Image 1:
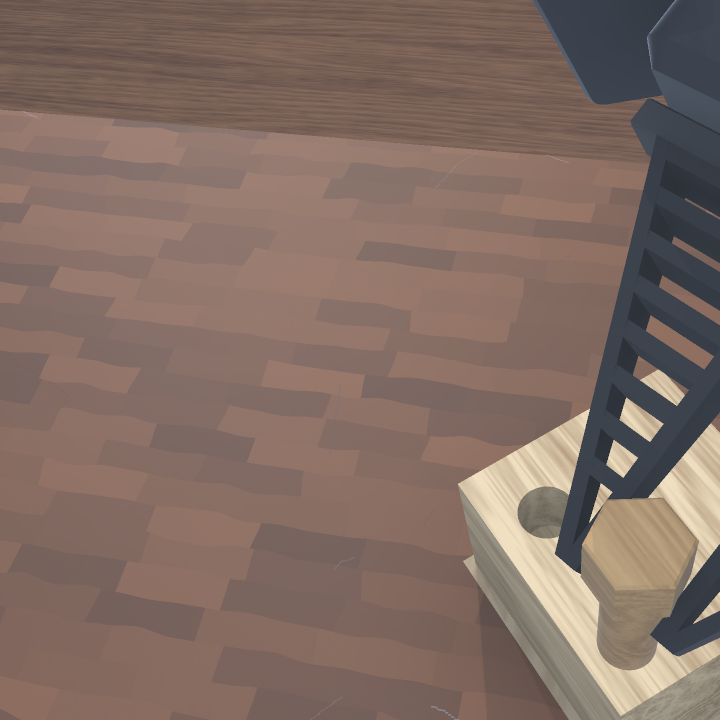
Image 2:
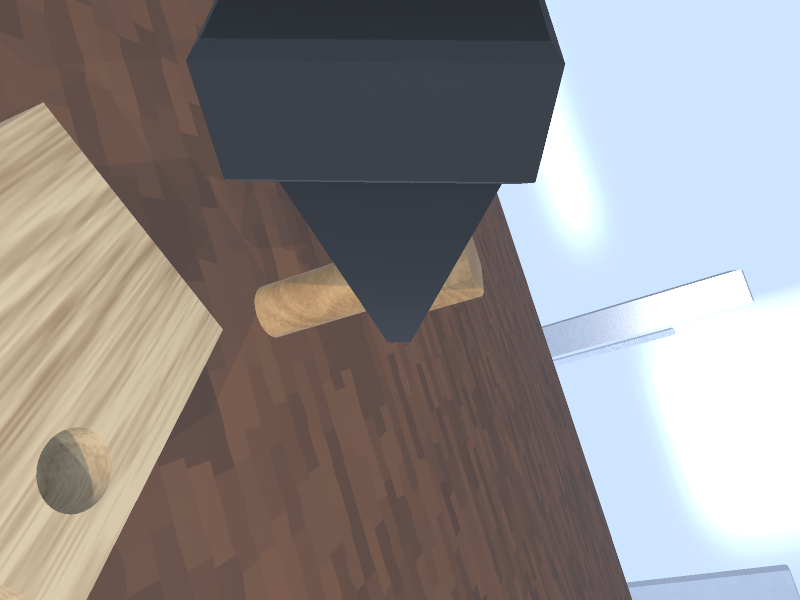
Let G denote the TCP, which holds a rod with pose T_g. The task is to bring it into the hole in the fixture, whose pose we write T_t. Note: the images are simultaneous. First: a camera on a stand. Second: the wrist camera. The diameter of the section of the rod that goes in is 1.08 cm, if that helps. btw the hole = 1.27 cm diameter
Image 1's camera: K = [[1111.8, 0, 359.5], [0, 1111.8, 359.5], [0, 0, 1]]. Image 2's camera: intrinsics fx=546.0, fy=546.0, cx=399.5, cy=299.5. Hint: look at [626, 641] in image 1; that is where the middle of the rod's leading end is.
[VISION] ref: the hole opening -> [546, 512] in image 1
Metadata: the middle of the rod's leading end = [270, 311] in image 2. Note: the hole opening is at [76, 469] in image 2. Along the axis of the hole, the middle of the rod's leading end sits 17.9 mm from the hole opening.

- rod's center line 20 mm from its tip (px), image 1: [632, 599]
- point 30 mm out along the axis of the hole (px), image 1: [539, 440]
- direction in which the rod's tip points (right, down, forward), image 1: [0.15, 0.56, 0.81]
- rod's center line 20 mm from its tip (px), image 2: [358, 284]
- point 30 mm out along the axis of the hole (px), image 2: [241, 439]
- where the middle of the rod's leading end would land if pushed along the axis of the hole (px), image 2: [199, 330]
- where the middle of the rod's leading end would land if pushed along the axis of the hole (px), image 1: [625, 676]

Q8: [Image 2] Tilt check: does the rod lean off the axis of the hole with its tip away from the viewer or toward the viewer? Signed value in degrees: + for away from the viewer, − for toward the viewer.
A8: -0.9

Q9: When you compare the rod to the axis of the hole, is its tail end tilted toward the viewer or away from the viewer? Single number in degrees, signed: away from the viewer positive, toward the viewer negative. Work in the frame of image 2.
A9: 0.9

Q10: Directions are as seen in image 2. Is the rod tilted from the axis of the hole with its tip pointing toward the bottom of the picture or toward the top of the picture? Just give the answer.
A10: down

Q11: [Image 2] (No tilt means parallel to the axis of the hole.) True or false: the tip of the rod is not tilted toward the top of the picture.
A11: True

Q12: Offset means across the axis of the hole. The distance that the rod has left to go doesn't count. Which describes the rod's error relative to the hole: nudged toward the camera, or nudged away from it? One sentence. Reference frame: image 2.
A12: It's nudged away from the camera.
